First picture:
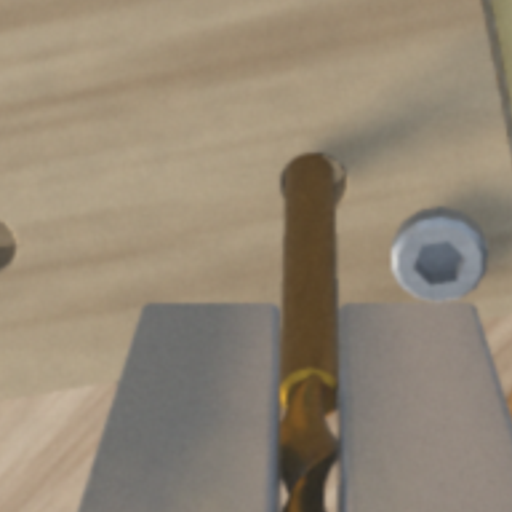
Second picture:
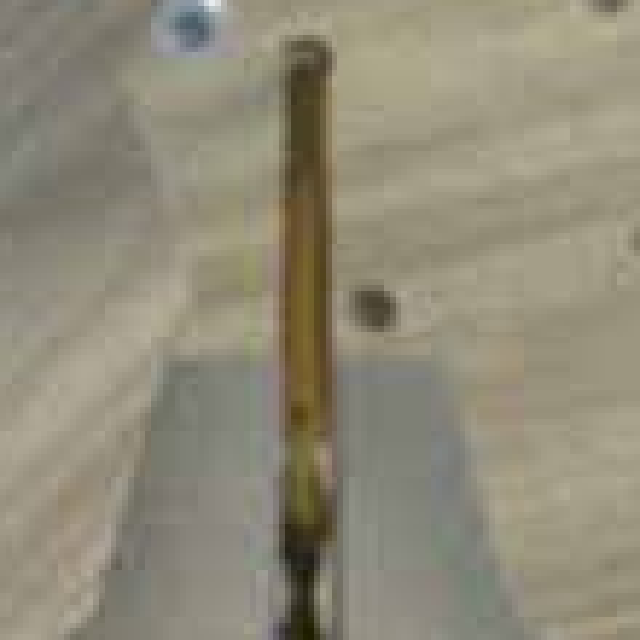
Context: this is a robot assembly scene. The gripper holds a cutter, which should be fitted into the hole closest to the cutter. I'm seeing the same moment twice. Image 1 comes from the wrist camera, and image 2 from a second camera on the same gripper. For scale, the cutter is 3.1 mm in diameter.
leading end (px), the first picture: (309, 173)
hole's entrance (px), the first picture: (314, 184)
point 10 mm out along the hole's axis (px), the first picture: (305, 262)
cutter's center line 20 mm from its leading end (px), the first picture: (310, 339)
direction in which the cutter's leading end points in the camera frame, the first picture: [0.00, -0.48, 0.88]
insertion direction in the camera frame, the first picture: [0.06, -0.50, 0.87]
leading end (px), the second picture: (306, 75)
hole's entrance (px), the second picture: (302, 62)
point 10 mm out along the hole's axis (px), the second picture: (310, 178)
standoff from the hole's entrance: 0.2 mm
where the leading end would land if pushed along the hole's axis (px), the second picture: (306, 72)
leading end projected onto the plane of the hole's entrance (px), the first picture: (310, 172)
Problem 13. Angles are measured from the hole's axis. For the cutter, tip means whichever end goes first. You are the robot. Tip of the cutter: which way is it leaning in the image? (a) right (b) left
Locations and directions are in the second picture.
a
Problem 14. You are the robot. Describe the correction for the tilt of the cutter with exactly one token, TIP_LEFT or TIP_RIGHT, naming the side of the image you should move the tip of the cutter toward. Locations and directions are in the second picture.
TIP_LEFT
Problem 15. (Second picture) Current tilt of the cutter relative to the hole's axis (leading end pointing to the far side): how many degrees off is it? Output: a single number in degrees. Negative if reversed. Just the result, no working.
-1
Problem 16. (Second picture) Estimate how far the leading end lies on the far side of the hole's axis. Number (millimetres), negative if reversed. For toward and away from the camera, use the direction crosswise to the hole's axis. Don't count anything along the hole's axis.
0.9
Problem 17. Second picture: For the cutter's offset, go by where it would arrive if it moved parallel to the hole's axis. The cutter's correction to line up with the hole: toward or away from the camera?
Toward
